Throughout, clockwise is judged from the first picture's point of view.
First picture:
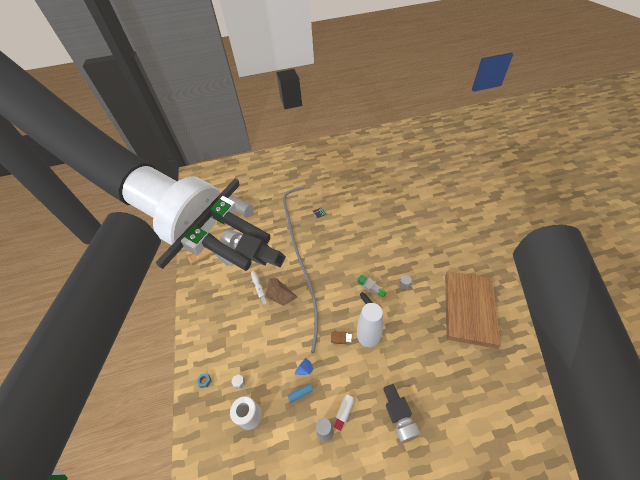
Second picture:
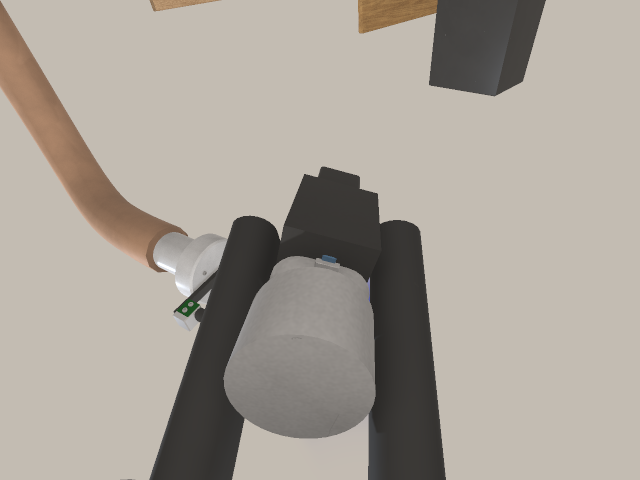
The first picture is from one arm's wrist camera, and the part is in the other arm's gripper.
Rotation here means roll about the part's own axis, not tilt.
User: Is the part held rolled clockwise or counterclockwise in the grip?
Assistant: Counterclockwise
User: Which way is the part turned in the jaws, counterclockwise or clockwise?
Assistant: Counterclockwise
